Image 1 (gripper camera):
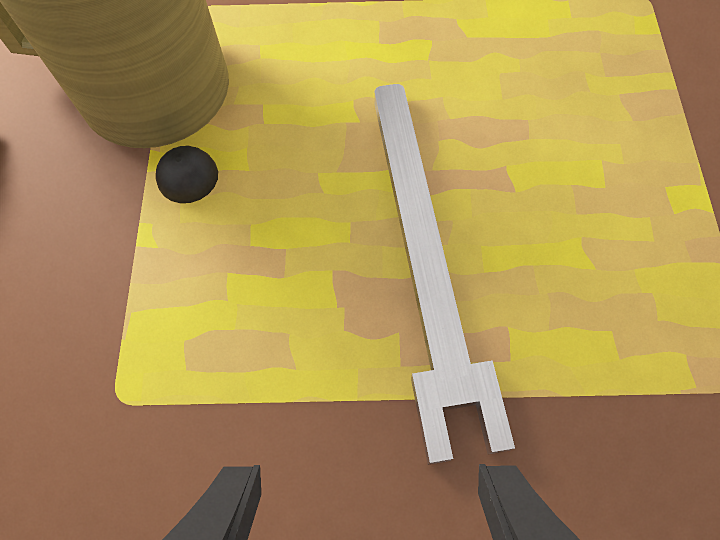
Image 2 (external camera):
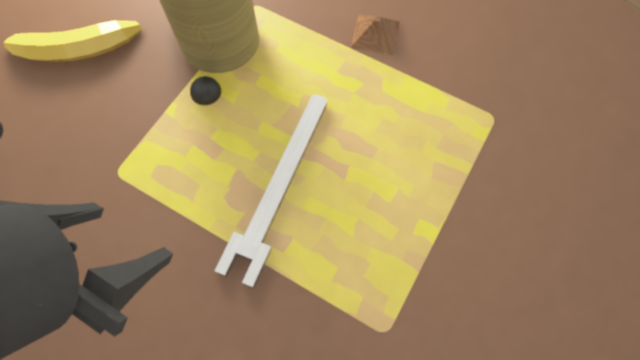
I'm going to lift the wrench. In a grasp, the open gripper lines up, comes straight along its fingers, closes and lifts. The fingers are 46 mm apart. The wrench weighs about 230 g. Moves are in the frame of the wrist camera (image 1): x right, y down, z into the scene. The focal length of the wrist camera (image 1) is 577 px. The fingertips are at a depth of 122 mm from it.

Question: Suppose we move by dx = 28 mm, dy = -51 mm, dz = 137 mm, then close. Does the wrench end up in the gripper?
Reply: Yes
